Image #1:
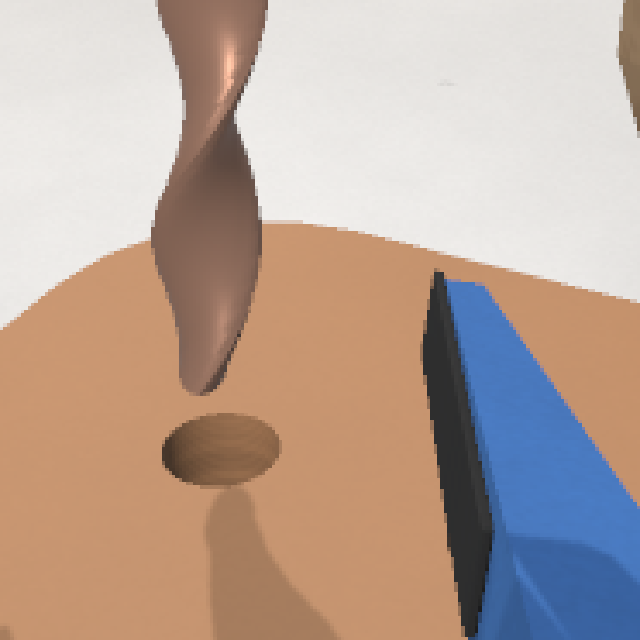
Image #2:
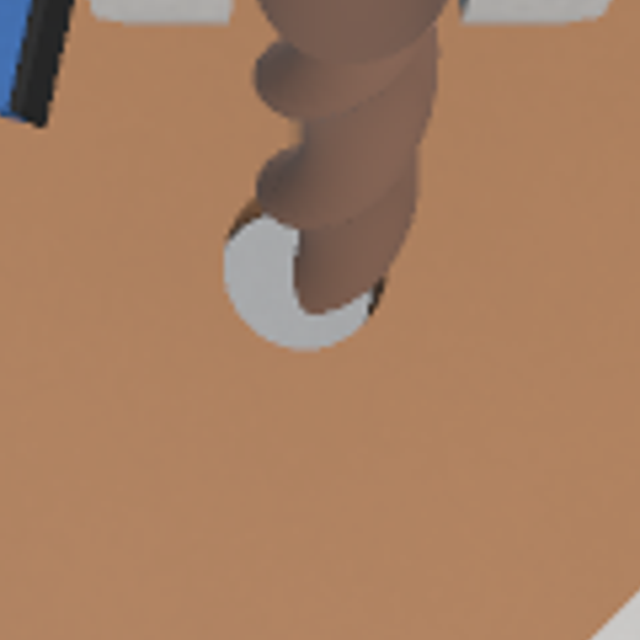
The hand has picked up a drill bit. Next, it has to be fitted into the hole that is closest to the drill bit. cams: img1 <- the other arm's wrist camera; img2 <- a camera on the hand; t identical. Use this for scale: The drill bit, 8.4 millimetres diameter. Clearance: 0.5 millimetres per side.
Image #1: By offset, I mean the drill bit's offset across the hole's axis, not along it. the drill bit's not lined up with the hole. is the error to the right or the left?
to the left
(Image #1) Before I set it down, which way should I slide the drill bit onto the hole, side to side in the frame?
Right
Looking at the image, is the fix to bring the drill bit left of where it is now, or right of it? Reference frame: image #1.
The fix is to bring it right.
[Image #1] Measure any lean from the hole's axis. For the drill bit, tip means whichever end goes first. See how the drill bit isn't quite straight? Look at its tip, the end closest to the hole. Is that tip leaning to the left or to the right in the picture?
Left
